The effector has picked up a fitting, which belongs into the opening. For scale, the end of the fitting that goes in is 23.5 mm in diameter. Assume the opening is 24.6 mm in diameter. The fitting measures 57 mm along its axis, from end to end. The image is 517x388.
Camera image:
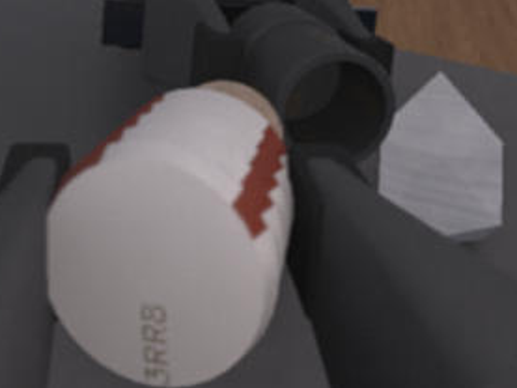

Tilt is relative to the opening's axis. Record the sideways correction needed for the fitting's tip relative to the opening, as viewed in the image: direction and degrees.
Left, 25.0°
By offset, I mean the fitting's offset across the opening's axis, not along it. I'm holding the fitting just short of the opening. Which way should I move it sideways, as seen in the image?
Right.
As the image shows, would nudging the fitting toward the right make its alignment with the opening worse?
No
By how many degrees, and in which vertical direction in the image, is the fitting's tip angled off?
5.4° down
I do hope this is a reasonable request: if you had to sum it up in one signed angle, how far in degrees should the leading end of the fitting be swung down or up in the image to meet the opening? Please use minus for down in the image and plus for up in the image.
+5.4°
